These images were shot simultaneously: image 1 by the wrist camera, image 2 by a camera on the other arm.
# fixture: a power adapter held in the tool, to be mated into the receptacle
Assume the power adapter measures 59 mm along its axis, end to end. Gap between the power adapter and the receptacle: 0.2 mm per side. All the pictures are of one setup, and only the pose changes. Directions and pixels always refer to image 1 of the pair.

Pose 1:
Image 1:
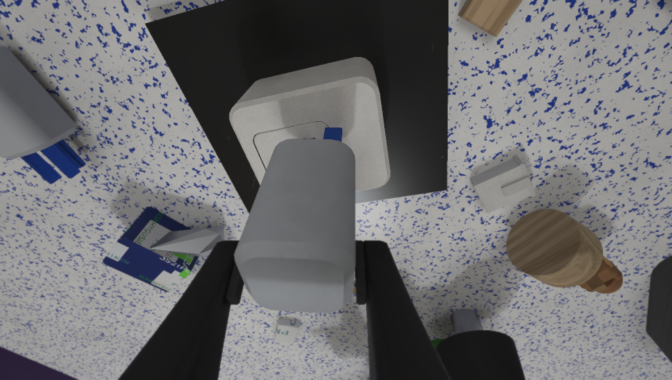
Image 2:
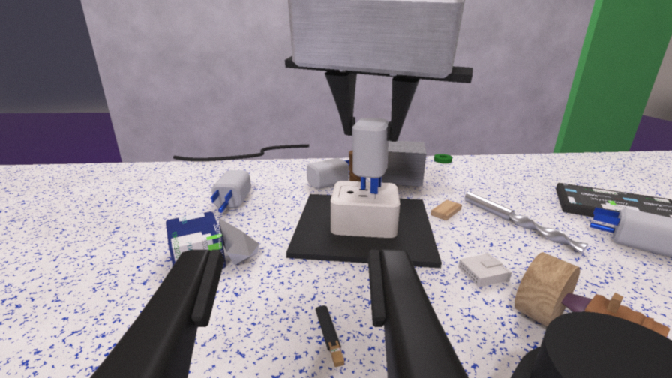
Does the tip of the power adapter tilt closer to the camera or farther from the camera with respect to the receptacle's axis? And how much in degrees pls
5° closer
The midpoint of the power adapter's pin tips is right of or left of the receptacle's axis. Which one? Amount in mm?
6.8 mm right
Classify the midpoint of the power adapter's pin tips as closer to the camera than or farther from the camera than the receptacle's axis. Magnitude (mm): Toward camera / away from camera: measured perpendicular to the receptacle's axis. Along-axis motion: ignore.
9.8 mm closer
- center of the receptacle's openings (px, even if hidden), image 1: (298, 159)
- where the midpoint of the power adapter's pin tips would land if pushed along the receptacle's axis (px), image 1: (320, 142)
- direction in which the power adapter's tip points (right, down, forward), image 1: [0.05, -0.67, 0.74]

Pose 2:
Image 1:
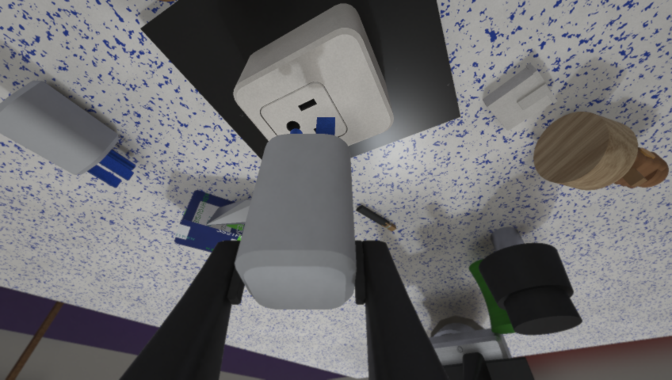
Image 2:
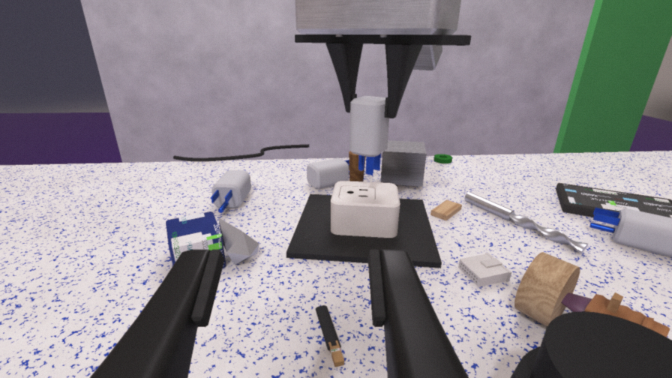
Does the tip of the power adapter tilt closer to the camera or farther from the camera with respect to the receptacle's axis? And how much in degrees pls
0°
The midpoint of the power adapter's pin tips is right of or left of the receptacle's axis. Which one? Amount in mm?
3.6 mm right
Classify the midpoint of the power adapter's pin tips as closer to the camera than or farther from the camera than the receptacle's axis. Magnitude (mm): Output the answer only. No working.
8.0 mm closer
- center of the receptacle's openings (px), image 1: (304, 121)
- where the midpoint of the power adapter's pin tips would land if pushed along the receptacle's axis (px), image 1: (315, 106)
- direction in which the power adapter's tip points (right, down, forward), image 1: [0.00, -0.74, 0.67]

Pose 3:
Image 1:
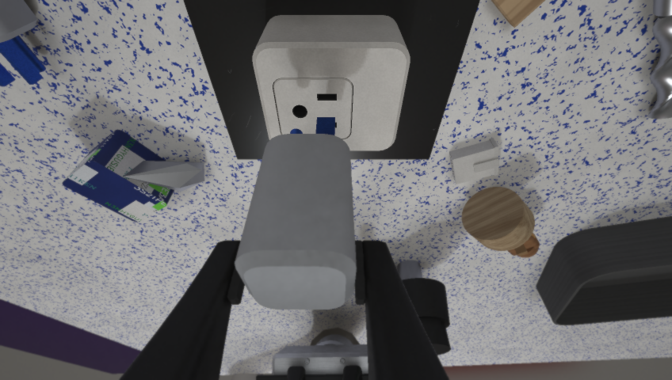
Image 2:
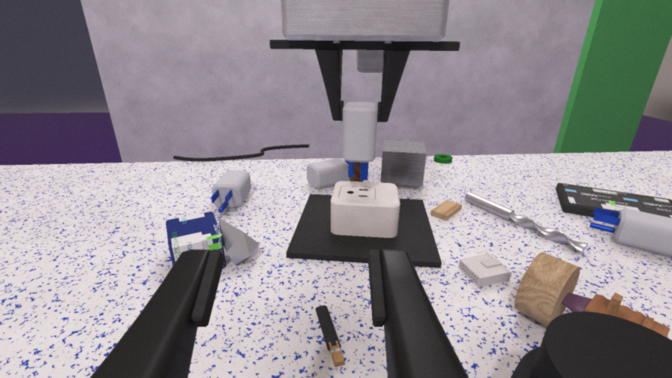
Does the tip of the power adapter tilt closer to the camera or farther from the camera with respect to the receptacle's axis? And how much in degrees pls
0°
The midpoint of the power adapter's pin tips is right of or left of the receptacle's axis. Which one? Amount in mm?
0.0 mm
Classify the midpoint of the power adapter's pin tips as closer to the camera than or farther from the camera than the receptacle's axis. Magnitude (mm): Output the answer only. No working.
0.0 mm
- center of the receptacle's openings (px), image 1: (314, 111)
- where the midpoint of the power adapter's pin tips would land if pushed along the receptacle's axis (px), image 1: (314, 111)
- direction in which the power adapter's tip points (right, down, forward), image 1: [0.00, -0.74, 0.67]

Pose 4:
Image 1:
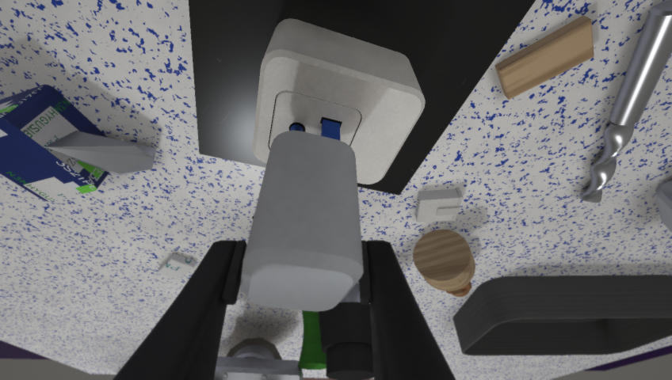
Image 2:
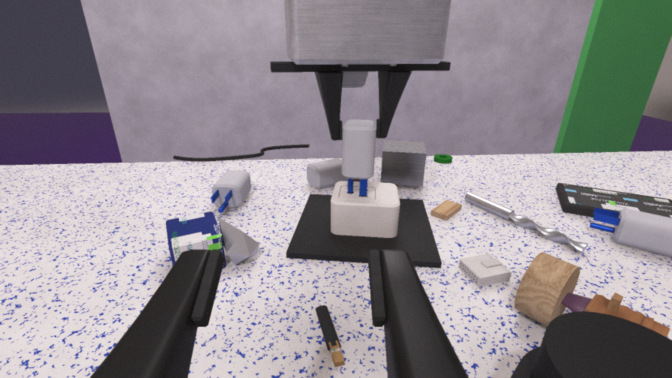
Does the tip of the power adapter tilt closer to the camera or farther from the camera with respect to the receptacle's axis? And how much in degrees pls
0°
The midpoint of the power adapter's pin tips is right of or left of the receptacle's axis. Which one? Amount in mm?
0.1 mm left
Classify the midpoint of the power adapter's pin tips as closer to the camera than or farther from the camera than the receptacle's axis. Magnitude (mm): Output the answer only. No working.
0.1 mm closer
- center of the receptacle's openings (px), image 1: (313, 133)
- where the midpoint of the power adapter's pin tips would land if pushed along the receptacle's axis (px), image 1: (312, 132)
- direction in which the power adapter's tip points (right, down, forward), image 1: [0.00, -0.74, 0.67]

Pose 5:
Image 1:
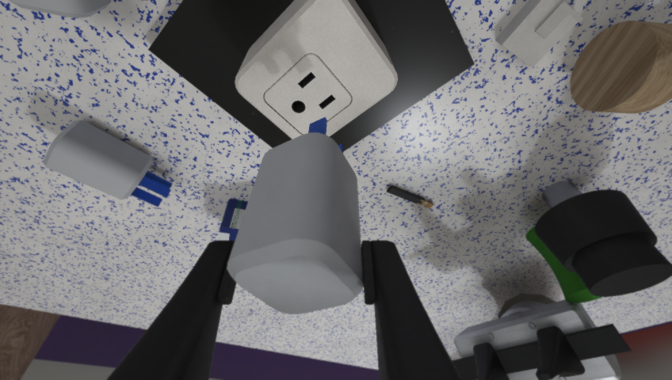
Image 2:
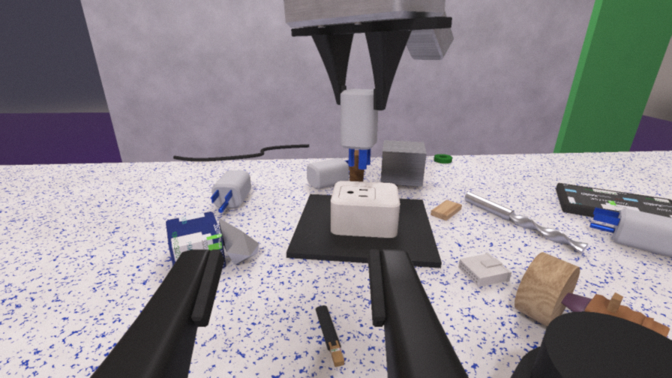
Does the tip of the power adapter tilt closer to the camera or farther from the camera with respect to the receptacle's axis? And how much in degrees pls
2° farther
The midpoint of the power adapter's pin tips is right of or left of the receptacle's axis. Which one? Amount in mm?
3.4 mm right
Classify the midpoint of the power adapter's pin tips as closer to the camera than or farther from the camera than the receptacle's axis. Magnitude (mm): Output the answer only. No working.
3.1 mm farther
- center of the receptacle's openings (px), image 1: (308, 98)
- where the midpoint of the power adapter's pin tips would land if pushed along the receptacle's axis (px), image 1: (315, 106)
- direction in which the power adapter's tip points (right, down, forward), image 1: [0.02, -0.69, 0.72]

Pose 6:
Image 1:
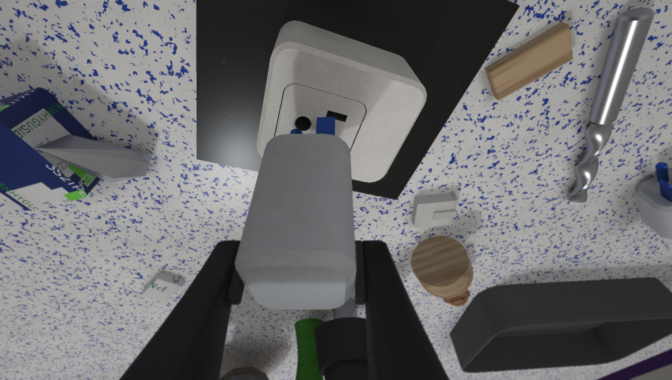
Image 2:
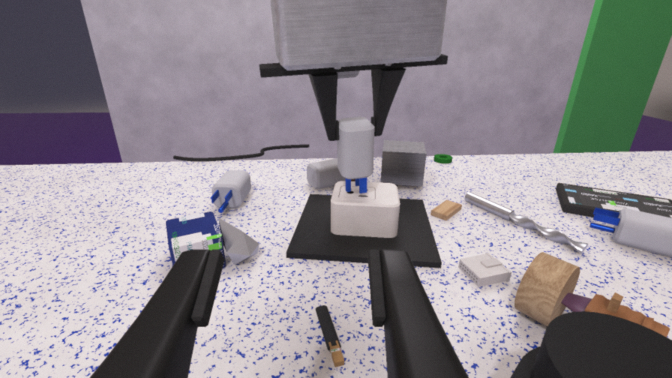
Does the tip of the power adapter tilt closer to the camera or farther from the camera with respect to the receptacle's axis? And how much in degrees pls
5° closer
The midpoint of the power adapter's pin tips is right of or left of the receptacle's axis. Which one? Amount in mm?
2.2 mm left
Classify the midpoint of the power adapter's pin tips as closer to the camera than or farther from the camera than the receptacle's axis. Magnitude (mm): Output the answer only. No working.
0.7 mm farther
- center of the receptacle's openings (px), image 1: (318, 127)
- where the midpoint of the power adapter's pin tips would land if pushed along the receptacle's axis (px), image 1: (312, 129)
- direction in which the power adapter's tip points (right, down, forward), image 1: [0.00, -0.74, 0.67]
